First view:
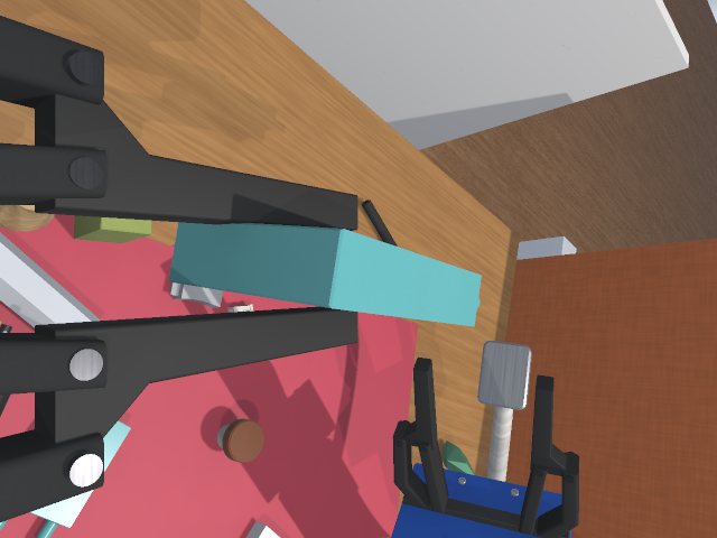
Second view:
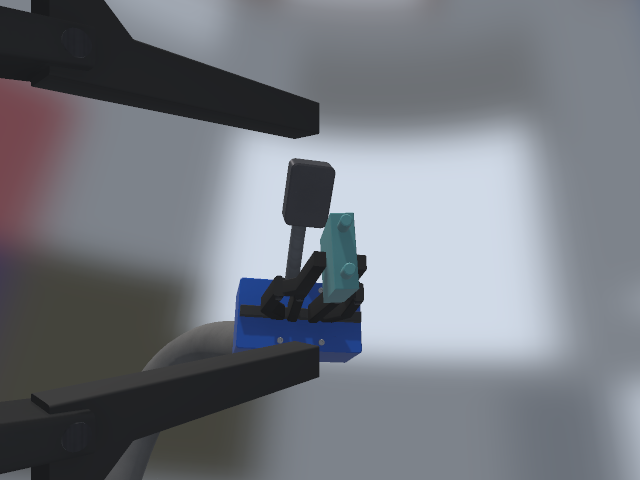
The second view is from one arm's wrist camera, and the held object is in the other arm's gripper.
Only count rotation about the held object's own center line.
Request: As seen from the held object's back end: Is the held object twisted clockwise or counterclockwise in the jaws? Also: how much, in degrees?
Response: clockwise, 5°

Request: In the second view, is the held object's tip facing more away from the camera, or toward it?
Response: toward

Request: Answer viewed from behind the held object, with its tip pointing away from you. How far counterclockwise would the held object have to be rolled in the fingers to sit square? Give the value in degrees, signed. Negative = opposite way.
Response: 5

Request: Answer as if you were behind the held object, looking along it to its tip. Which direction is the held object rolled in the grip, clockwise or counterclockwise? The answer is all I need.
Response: clockwise

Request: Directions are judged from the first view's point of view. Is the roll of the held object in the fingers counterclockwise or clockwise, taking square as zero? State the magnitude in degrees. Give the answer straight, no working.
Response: clockwise, 5°
